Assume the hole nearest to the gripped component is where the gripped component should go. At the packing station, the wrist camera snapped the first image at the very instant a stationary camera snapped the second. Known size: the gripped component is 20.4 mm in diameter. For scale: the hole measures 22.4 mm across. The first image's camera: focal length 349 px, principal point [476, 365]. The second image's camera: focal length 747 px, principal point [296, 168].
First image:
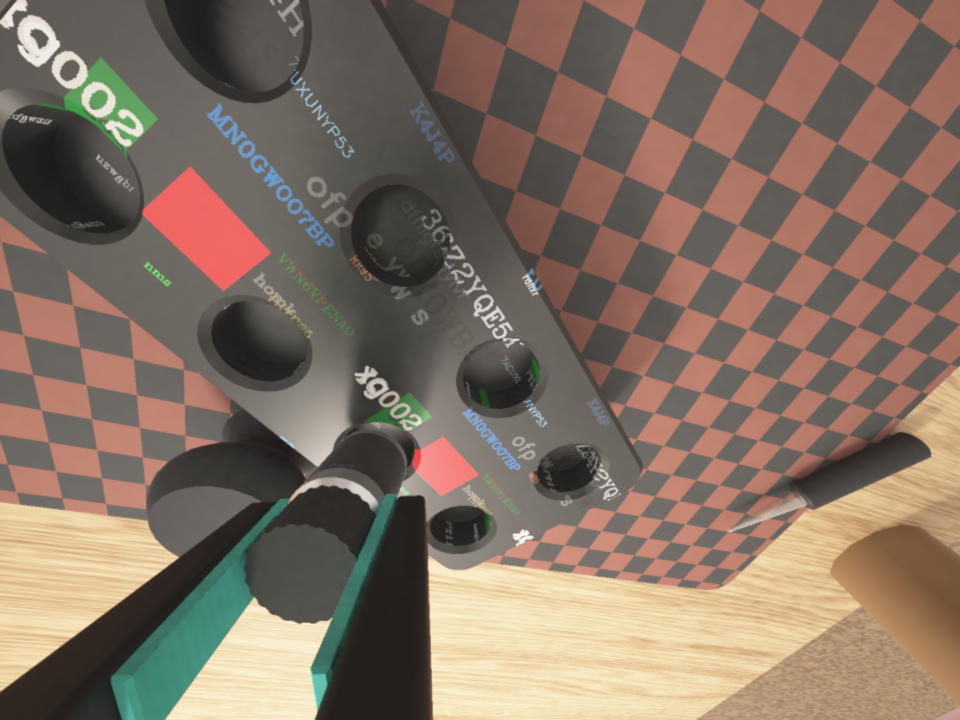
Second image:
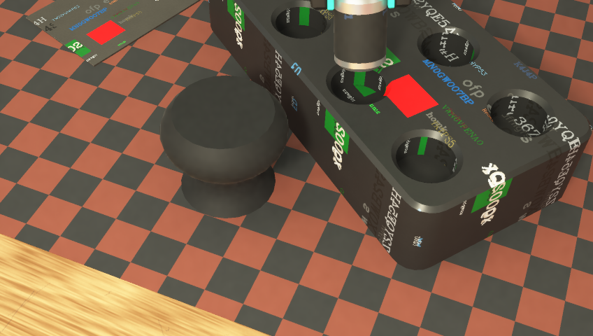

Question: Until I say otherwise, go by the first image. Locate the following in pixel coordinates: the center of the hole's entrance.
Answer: [377, 455]

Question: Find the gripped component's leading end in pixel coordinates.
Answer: [372, 460]

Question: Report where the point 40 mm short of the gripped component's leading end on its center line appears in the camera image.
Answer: [307, 566]

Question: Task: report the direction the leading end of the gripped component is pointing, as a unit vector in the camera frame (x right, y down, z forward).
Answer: [-0.01, -0.19, 0.98]

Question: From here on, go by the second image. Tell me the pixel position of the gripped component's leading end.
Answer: [360, 63]

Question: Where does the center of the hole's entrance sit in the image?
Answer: [358, 81]

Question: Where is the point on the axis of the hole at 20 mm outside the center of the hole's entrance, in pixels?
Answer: [363, 42]

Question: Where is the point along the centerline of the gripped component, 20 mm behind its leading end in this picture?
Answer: [360, 15]

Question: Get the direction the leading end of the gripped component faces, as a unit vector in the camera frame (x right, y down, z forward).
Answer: [0.04, 0.84, 0.53]

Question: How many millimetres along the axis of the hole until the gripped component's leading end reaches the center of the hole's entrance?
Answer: 6.3 mm

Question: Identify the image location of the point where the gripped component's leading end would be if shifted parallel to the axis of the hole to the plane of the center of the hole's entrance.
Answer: [358, 74]

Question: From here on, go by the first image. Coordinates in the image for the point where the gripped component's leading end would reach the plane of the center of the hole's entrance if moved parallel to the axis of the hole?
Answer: [375, 446]

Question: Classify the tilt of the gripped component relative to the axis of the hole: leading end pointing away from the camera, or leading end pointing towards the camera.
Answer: Away

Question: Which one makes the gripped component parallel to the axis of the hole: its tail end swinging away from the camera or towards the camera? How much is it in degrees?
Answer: Away, 15°

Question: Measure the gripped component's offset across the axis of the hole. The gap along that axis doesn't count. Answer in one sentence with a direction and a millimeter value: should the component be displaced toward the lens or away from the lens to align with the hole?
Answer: It should be displaced 3.7 mm away from the lens.

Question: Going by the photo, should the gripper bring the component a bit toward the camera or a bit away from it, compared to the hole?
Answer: A bit away from the camera, 3.7 mm.

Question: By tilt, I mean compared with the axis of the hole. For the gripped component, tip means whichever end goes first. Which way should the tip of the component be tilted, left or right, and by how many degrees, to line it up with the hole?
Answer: Left, 9 degrees
